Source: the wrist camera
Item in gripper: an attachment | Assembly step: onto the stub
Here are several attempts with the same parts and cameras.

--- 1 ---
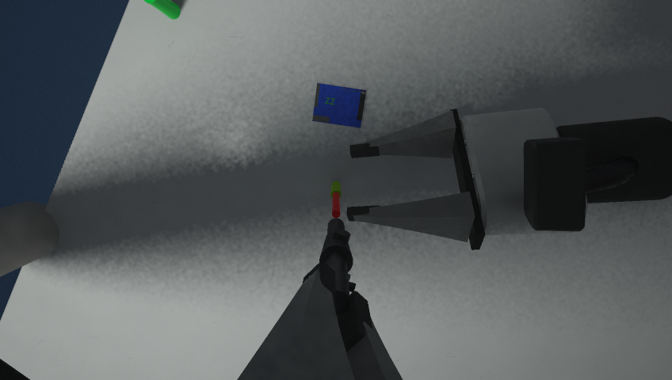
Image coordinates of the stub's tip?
[336, 214]
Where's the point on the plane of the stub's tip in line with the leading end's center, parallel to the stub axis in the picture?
[336, 214]
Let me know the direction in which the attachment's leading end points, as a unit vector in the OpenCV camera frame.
[0.00, -0.21, 0.98]

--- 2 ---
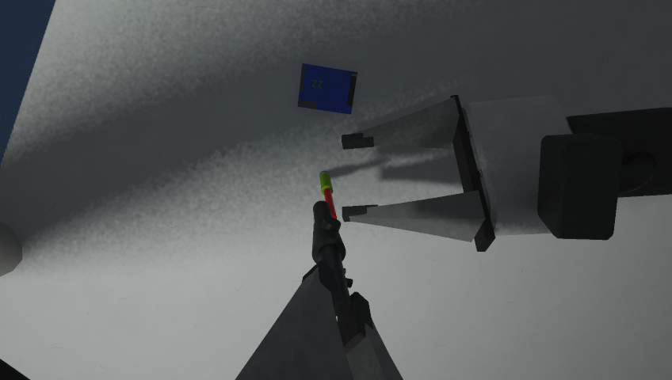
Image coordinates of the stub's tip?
[332, 218]
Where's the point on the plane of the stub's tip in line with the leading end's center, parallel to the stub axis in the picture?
[321, 207]
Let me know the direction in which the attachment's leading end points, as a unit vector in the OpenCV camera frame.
[-0.11, -0.35, 0.93]

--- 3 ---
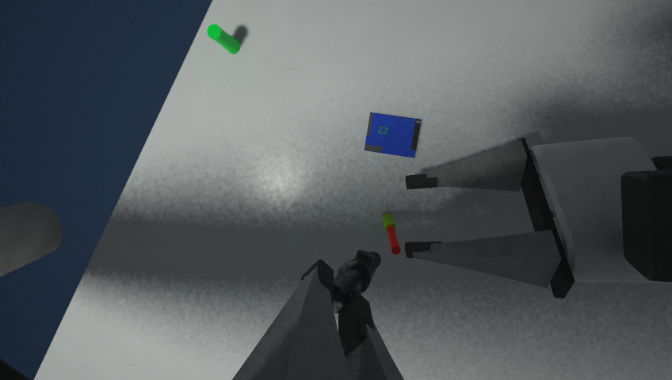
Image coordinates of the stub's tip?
[396, 250]
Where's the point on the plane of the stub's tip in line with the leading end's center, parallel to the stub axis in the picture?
[372, 255]
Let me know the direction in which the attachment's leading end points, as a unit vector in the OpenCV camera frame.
[0.28, 0.05, 0.96]
